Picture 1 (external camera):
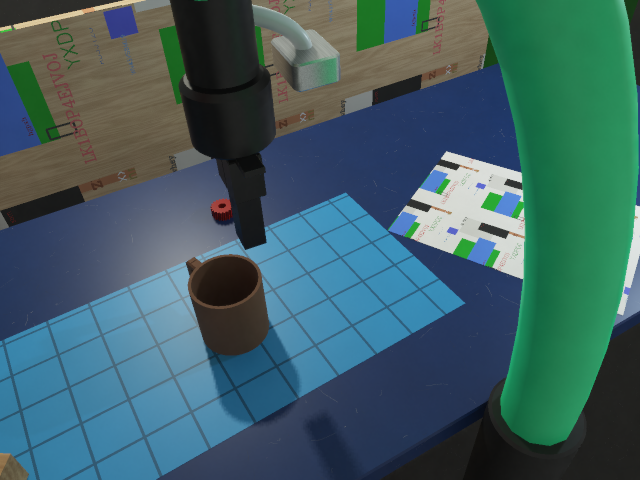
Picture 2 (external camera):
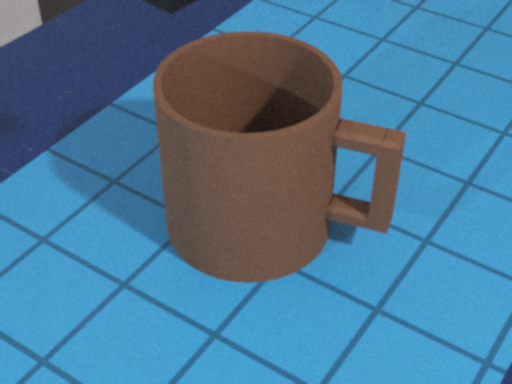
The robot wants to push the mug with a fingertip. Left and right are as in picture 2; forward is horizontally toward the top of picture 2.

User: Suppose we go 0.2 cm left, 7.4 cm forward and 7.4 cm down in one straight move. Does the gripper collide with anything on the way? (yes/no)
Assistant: yes
